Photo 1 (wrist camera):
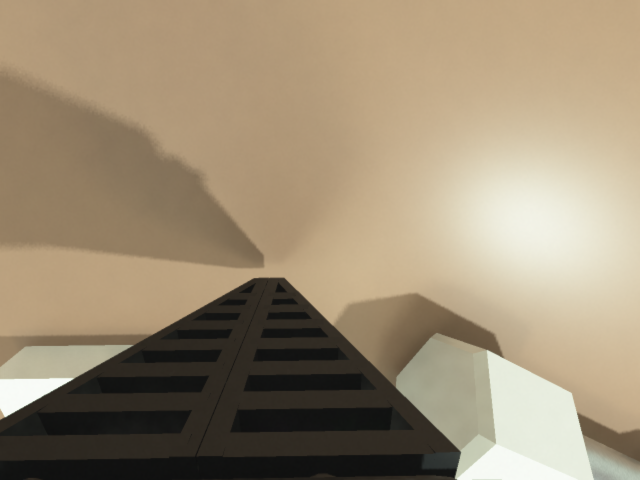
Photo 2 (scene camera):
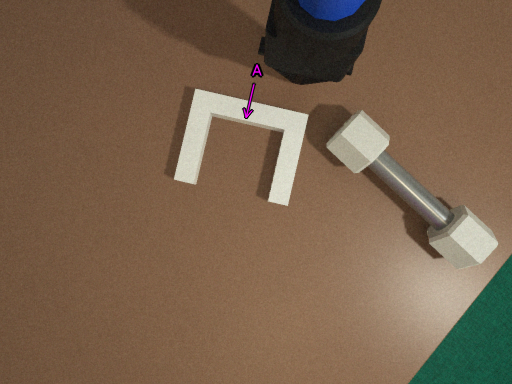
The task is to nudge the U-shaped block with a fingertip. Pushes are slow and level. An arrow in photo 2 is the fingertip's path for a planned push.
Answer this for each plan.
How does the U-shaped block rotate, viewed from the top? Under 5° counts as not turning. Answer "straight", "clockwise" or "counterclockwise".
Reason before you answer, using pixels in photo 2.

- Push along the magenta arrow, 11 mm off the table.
Center of mass: (244, 138)
Path: (253, 84) to (246, 117)
Looking along the push, its line passes 3 mm right of the center of mass.
That leaves almost no lever to turn it.
Answer: straight
